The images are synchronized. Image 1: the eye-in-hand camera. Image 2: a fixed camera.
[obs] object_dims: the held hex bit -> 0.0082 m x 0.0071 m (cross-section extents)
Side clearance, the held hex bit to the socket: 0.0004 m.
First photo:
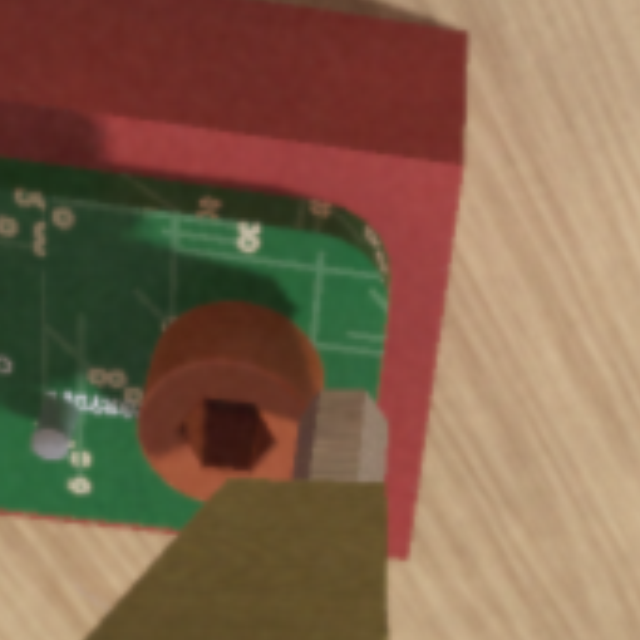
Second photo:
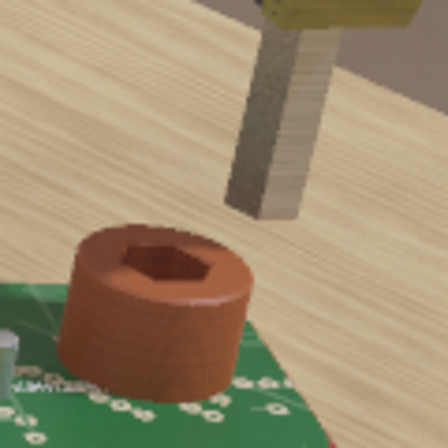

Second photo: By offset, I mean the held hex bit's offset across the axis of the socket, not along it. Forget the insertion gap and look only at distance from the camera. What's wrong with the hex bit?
Too far from the camera.
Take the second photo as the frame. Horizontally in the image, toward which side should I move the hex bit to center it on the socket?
The left.
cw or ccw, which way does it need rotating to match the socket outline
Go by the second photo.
cw
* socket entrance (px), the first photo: (226, 437)
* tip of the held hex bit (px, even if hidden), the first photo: (344, 418)
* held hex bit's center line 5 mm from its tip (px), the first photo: (340, 450)
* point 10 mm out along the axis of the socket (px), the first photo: (214, 499)
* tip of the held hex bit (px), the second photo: (261, 206)
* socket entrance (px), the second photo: (165, 261)
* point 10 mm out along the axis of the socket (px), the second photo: (185, 166)
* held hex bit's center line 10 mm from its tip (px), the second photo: (283, 112)
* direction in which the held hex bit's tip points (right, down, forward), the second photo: [-0.09, 0.86, 0.50]
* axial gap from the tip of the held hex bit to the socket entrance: 3.3 mm
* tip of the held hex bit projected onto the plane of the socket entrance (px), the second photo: (254, 236)
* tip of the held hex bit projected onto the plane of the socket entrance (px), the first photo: (346, 399)
